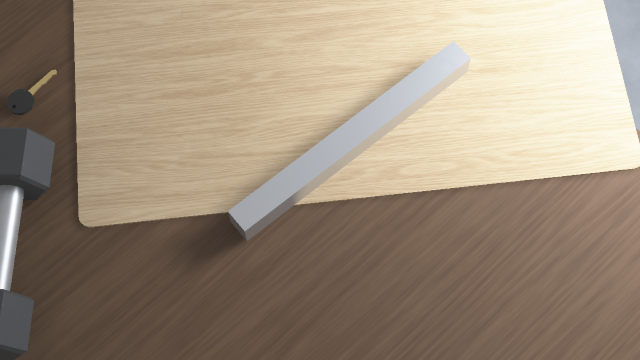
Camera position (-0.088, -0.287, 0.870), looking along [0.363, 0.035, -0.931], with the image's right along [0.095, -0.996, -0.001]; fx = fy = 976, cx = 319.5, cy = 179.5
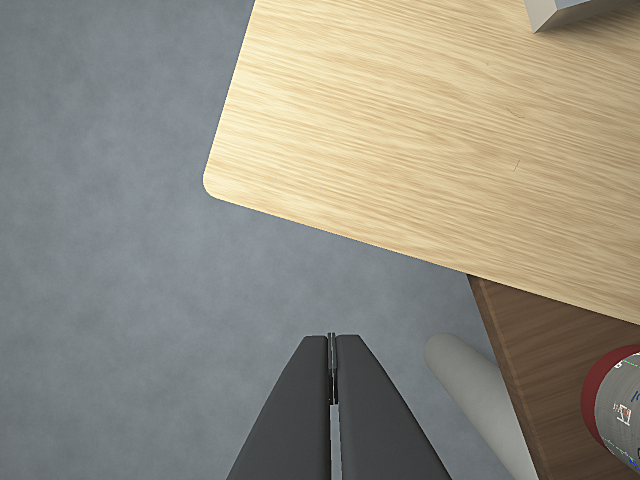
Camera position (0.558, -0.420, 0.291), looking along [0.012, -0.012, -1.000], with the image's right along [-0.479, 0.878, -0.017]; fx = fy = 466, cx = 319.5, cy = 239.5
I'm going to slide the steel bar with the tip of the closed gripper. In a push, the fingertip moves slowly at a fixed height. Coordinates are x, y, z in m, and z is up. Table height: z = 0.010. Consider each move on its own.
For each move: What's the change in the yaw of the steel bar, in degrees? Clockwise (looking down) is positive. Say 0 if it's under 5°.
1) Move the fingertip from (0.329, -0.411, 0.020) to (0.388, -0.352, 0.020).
-17
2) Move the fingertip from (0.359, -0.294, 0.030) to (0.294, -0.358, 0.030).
26
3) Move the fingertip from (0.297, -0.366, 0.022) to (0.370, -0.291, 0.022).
-30
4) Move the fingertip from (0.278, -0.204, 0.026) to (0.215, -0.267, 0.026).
-23
